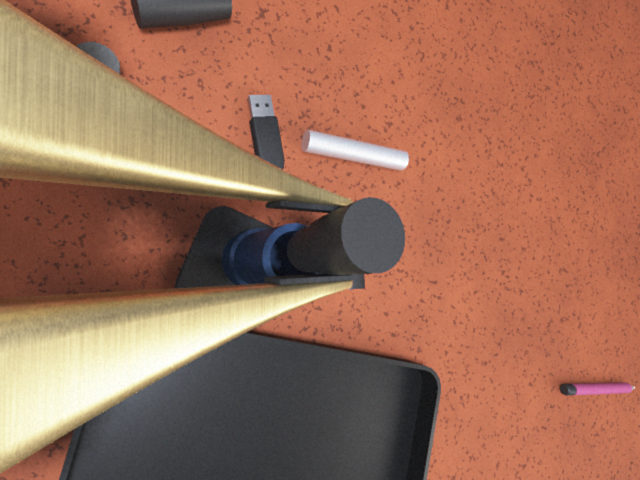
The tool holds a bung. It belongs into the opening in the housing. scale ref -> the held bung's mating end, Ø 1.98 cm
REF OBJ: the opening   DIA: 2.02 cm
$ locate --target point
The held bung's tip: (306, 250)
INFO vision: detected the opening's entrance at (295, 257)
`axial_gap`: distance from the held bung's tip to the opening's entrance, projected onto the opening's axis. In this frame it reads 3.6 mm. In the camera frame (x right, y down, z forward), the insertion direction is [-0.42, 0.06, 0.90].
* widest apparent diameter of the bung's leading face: 42 px
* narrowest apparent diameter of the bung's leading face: 37 px
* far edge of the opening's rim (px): (320, 256)
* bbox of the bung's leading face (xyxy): [287, 230, 324, 271]
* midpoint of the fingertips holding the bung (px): (346, 243)
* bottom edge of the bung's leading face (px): (308, 271)
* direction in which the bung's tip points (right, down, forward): [-0.45, 0.12, 0.88]
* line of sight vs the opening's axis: 22°
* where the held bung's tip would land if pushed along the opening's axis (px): (302, 251)

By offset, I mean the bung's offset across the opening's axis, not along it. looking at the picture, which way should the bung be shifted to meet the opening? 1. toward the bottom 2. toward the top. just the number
1

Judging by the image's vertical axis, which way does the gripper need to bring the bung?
Down

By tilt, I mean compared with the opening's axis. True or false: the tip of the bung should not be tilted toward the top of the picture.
False

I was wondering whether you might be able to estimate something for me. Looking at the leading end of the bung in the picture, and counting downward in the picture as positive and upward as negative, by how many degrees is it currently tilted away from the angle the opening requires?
+4°

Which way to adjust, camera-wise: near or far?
Near.

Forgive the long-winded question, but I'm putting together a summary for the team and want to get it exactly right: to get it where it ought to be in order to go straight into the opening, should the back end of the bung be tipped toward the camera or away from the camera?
Toward
